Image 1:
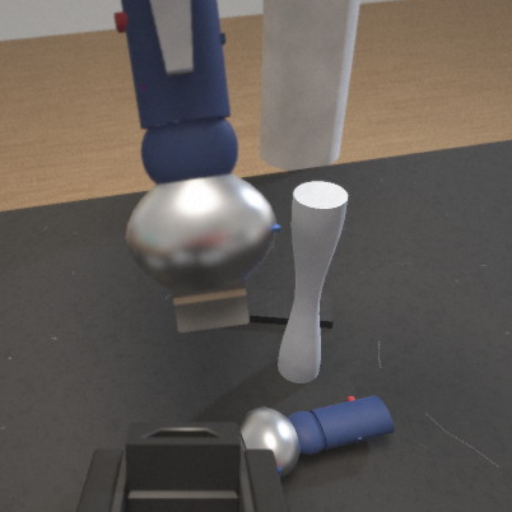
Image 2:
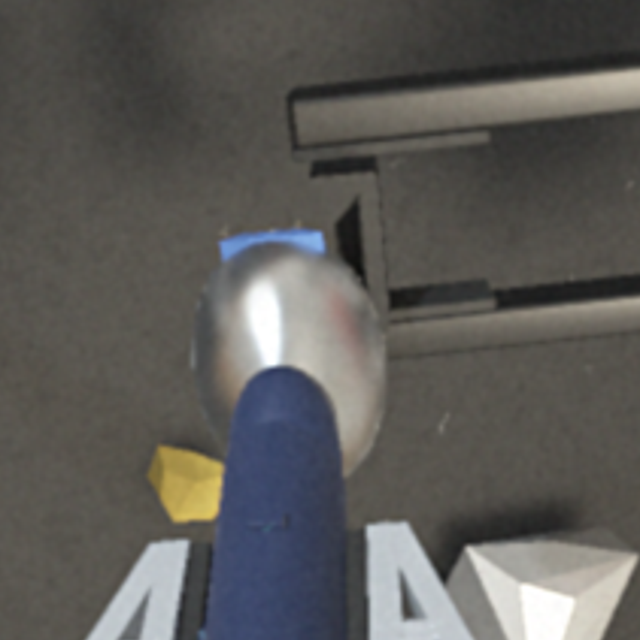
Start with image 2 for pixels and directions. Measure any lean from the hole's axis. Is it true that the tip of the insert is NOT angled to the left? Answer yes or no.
no

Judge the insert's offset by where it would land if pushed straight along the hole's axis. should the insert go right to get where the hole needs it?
yes

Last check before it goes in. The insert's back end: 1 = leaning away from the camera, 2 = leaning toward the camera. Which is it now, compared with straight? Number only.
1

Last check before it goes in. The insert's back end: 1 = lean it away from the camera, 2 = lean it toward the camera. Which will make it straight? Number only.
2

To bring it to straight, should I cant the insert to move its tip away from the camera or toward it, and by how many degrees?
Tip away from the camera, 8°

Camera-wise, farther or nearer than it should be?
Nearer
